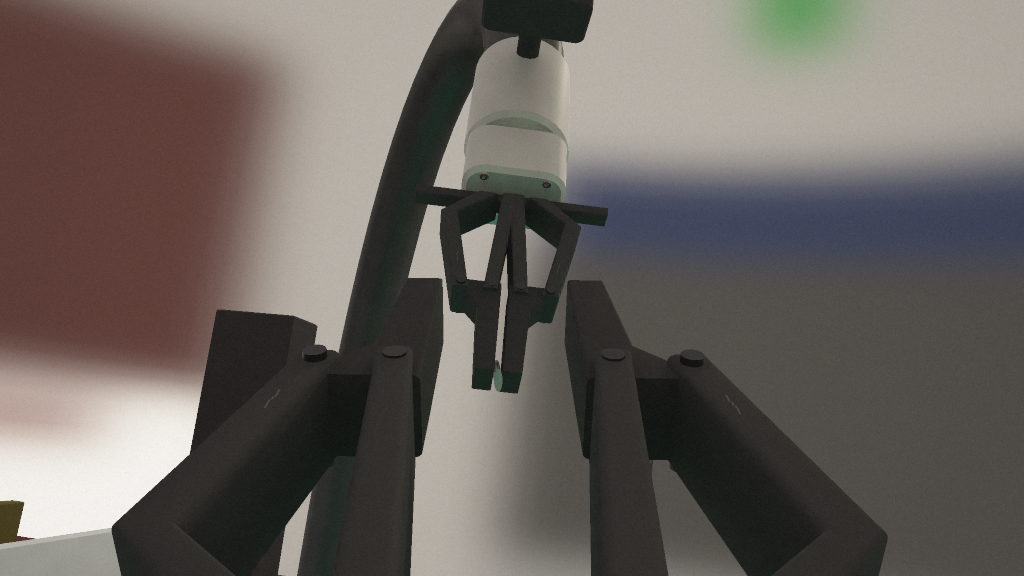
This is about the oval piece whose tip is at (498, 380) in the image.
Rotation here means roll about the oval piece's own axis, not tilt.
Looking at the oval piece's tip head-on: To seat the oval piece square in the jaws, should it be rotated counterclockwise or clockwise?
Clockwise
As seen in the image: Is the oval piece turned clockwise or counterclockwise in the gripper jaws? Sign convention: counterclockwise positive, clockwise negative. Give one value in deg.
7
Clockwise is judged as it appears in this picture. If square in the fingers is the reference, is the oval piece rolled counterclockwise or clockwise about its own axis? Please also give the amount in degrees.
Counterclockwise, 7 degrees
